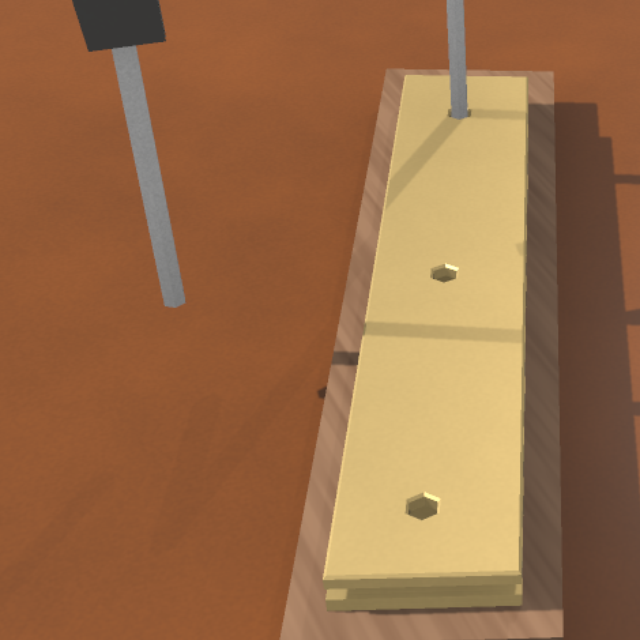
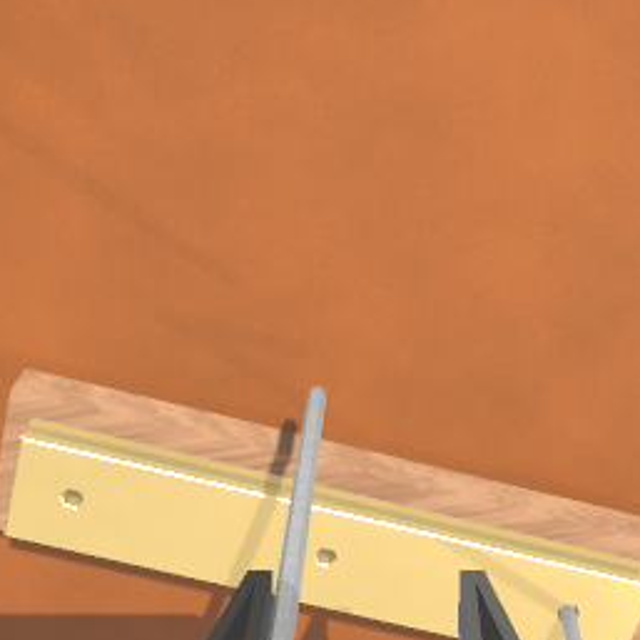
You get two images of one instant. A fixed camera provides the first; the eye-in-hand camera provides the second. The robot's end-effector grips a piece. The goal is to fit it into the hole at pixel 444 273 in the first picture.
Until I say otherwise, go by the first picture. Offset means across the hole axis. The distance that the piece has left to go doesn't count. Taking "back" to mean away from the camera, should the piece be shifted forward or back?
back
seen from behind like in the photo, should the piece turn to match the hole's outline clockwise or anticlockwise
clockwise
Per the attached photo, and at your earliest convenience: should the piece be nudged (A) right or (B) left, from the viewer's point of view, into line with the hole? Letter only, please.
A
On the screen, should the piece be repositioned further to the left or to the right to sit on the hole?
It should be repositioned further to the right.
